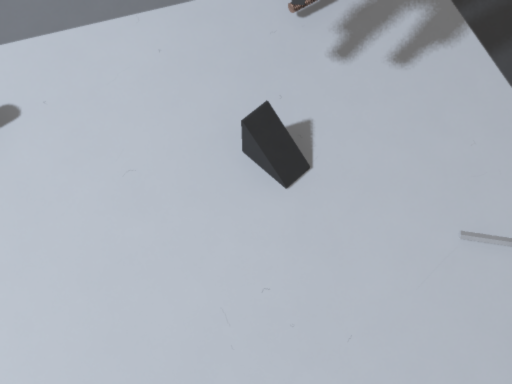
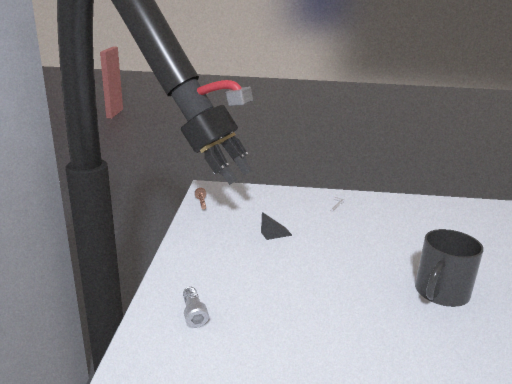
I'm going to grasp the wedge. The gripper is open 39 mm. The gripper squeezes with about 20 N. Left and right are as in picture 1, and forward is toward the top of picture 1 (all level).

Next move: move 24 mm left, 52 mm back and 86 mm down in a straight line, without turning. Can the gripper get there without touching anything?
No.
